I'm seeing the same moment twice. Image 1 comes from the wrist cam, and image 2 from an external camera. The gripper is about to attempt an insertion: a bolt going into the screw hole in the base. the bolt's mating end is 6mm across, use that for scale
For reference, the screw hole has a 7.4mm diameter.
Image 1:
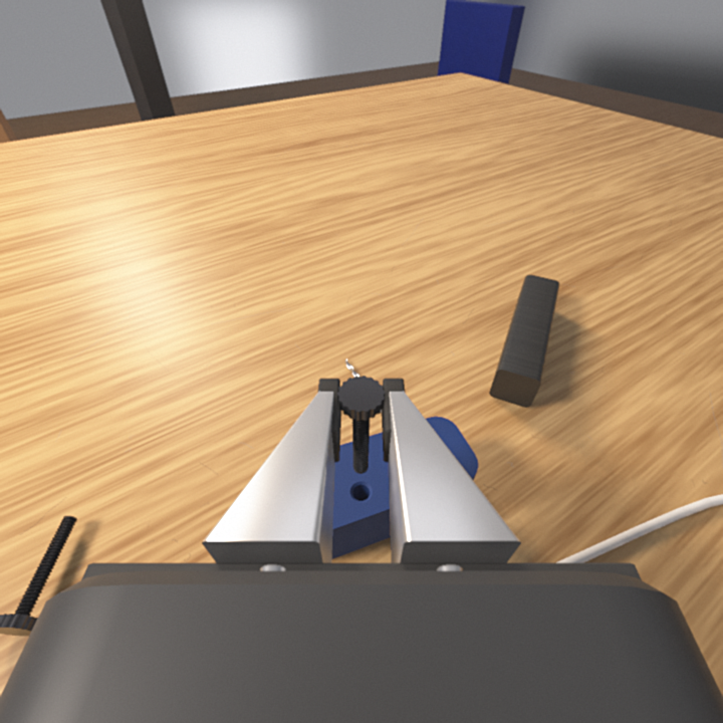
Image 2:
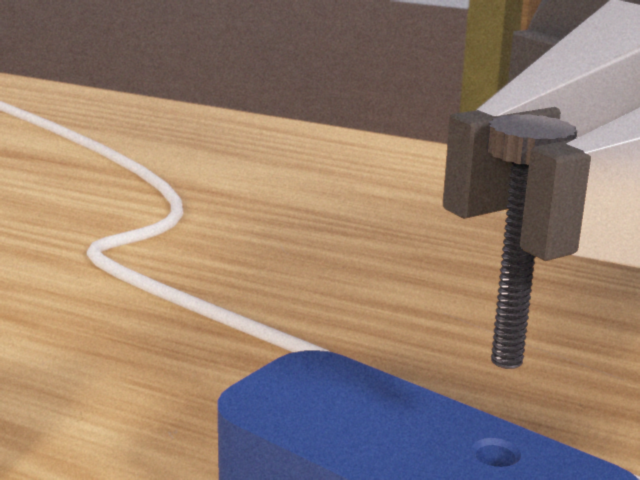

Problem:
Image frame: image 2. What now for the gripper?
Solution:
It's lined up and straight, so push it straight in.
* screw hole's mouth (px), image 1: [361, 491]
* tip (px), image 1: [360, 467]
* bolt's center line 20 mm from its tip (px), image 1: [360, 437]
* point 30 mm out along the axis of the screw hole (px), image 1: [361, 452]
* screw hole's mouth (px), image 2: [496, 452]
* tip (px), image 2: [506, 361]
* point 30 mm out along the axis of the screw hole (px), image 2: [511, 309]
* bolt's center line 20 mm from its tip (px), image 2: [518, 260]
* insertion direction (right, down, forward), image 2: [-0.03, 0.92, 0.39]
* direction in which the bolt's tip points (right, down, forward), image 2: [-0.03, 0.92, 0.38]
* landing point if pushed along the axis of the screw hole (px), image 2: [496, 452]
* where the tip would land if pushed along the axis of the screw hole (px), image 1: [360, 491]

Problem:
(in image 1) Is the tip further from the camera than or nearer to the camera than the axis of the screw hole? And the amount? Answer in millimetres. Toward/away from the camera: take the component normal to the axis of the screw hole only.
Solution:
0 mm
